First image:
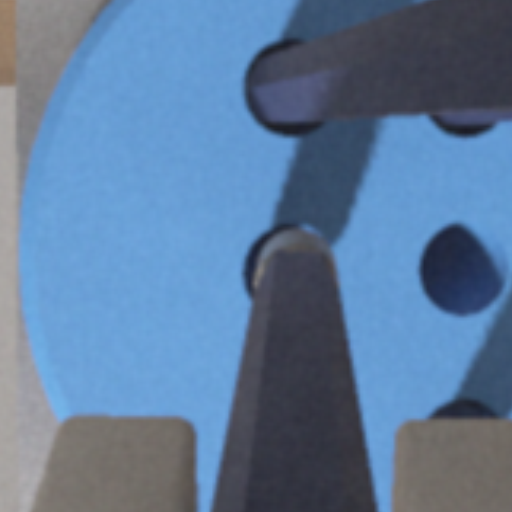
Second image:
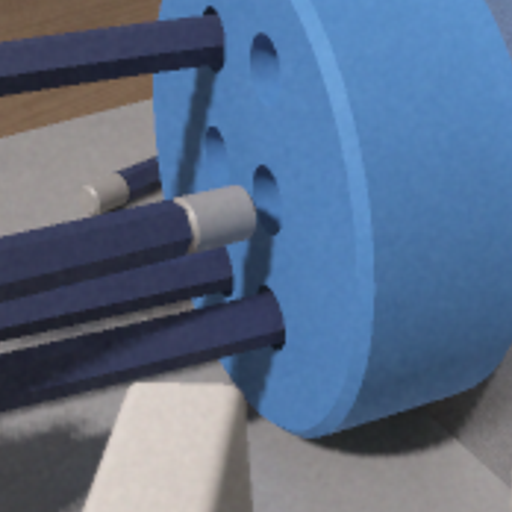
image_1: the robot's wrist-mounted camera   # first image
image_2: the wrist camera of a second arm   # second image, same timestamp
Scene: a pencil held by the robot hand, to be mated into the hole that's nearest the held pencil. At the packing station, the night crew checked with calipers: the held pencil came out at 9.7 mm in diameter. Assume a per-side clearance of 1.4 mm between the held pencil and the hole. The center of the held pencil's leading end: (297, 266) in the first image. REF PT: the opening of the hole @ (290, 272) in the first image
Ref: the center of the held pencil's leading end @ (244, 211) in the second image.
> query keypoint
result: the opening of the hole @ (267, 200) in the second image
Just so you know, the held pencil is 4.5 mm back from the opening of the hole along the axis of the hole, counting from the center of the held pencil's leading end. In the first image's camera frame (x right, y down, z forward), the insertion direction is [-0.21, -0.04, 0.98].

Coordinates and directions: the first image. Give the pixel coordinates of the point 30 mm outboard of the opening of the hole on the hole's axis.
(347, 305)
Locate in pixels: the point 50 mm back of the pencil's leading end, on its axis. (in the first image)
(296, 371)
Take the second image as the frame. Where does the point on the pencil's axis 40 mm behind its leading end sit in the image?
(33, 261)
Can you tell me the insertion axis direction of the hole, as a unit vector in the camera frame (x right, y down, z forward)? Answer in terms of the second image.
[0.86, -0.18, 0.48]
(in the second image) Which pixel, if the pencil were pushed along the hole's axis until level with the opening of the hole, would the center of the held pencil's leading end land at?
(267, 206)
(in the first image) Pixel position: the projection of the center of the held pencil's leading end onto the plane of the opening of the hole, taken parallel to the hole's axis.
(290, 262)
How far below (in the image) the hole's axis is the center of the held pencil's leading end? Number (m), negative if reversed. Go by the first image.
-0.001
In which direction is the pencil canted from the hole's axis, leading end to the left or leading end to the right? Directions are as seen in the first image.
Right
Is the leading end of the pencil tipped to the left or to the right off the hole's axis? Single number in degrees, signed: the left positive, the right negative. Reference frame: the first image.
-12
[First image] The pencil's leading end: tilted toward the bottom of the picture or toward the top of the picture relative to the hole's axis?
Up
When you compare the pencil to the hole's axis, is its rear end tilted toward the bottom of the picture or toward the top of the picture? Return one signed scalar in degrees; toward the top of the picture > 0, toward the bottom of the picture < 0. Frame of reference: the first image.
-4
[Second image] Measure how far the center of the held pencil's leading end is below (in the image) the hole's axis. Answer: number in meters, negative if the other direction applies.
0.001
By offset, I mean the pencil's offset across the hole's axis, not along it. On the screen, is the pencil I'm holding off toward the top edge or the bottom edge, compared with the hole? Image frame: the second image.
bottom
